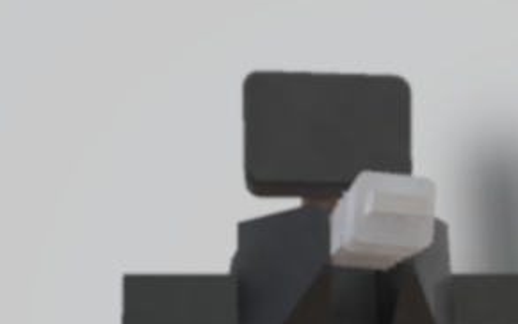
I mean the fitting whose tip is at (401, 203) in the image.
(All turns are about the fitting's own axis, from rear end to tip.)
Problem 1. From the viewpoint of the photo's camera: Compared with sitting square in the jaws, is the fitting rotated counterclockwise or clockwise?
clockwise
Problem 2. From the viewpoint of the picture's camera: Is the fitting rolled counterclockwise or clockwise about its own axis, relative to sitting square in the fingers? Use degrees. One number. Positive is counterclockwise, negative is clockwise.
-5
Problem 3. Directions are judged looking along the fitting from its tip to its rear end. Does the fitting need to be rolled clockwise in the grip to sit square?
no
